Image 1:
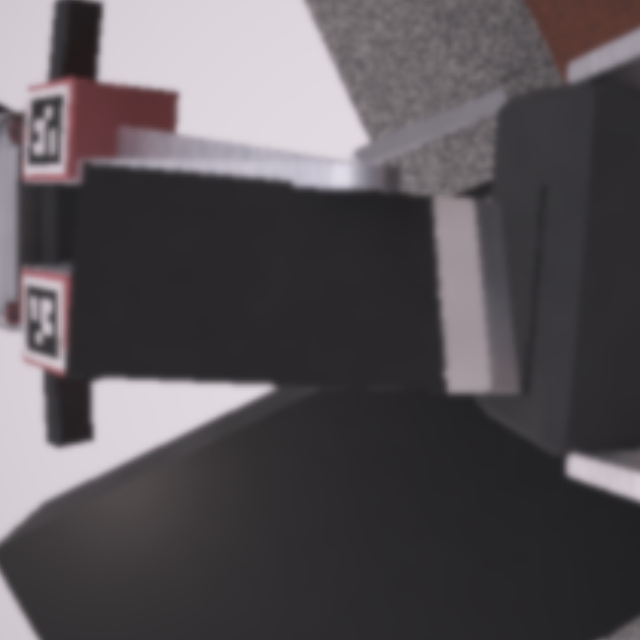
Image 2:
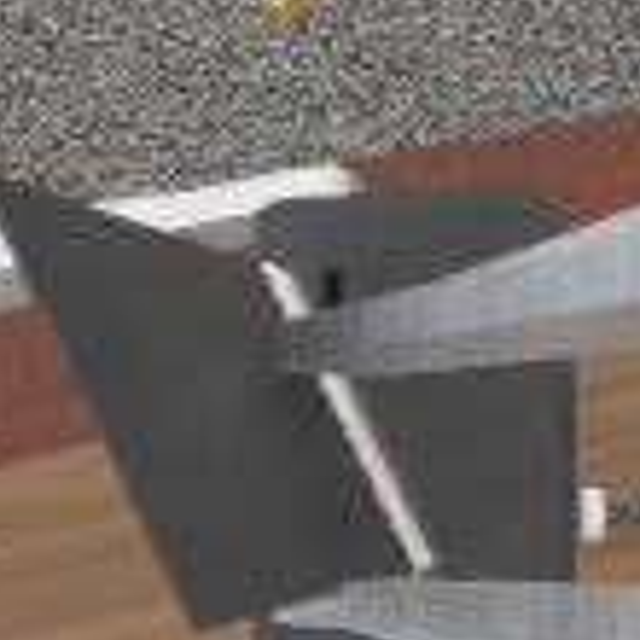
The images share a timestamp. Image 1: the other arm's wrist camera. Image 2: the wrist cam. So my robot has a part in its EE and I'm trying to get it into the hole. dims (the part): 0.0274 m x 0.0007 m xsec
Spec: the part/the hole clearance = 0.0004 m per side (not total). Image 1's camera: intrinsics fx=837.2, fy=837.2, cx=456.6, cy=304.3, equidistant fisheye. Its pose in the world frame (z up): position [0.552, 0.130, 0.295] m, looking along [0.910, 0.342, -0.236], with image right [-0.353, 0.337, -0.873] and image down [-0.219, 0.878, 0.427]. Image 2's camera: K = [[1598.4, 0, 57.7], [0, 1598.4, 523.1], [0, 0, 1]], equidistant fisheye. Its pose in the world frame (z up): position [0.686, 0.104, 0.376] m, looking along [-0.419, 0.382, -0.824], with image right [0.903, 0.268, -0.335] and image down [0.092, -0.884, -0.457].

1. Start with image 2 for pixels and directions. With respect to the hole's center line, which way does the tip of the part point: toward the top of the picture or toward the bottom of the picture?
Up

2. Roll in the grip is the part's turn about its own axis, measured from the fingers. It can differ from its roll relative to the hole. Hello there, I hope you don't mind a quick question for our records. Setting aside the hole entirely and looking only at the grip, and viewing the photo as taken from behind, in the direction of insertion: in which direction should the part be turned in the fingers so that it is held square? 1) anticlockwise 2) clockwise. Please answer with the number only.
2

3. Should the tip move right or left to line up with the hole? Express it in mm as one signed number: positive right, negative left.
-3.7

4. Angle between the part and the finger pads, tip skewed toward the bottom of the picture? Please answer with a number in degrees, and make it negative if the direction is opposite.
-3.4

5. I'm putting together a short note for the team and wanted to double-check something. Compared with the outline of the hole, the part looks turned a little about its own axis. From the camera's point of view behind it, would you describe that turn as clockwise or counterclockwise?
Counterclockwise

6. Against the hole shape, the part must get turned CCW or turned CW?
CW

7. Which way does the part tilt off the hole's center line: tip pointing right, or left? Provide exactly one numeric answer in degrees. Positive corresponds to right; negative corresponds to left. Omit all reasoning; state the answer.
+1.1

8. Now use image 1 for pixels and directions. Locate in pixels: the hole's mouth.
[534, 291]

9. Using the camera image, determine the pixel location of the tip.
[507, 294]

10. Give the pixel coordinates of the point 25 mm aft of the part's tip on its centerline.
[329, 281]

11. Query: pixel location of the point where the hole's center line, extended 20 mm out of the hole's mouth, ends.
[390, 286]

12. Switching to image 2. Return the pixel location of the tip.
[367, 418]

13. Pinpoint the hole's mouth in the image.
[331, 429]

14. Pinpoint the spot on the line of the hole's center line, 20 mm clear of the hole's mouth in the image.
[262, 415]

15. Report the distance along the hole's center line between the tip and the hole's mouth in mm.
2.1 mm

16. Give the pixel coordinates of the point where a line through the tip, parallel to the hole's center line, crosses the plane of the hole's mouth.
[373, 419]

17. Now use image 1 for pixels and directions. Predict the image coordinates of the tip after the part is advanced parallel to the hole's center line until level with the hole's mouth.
[521, 294]

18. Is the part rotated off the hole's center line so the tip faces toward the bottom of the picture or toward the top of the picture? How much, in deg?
1.9° down
